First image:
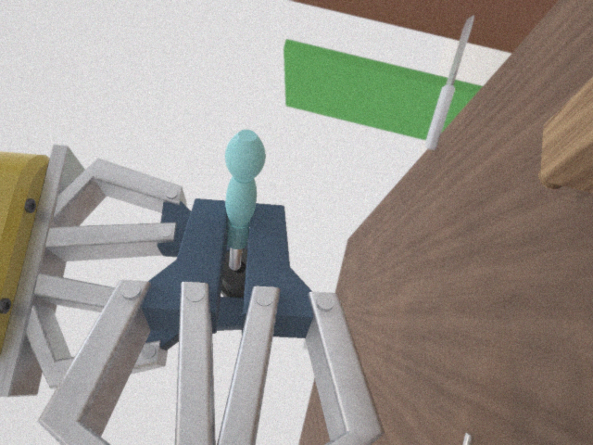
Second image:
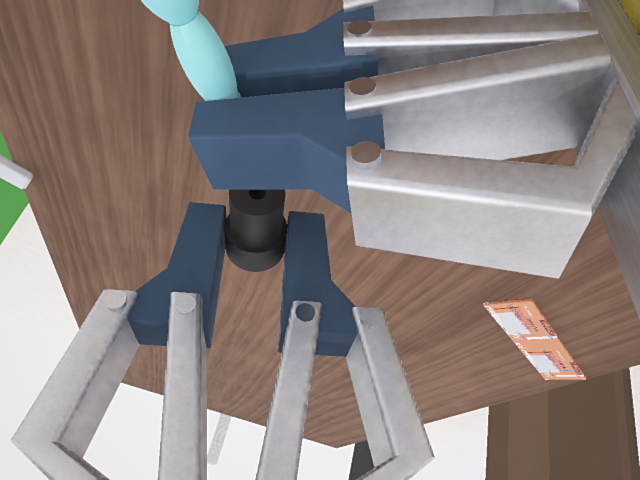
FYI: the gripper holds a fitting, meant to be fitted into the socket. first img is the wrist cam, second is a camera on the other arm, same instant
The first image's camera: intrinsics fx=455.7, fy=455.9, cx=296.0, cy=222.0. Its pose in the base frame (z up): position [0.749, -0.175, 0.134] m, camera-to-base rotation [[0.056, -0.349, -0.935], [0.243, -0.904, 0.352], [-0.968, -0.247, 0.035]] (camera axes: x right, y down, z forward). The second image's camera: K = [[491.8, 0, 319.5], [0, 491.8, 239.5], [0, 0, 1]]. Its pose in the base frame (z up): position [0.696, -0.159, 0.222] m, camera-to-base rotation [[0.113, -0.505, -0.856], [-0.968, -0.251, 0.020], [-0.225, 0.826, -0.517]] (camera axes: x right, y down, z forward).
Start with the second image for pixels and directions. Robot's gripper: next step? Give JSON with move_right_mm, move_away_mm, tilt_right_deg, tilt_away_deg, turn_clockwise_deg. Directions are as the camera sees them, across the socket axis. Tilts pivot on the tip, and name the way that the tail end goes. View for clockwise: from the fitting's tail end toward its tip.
{"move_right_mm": -1.4, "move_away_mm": 1.6, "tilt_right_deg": 21, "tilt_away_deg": -3, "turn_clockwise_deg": 0}
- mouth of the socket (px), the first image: (239,267)
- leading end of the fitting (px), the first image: (234,266)
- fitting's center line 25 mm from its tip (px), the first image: (239,215)
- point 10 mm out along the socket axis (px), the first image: (239,259)
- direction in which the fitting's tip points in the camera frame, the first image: [-0.16, 0.65, 0.74]
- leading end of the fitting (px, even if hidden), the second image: (263,180)
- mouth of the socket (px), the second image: (257,192)
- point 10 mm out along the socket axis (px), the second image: (258,165)
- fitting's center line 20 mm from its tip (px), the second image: (230,112)
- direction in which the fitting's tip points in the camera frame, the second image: [0.24, 0.58, 0.78]
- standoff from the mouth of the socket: 6.8 mm
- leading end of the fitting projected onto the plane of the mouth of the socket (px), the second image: (263,198)
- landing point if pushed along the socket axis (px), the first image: (234,271)
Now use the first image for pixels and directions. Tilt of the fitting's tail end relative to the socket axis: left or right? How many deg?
3° right
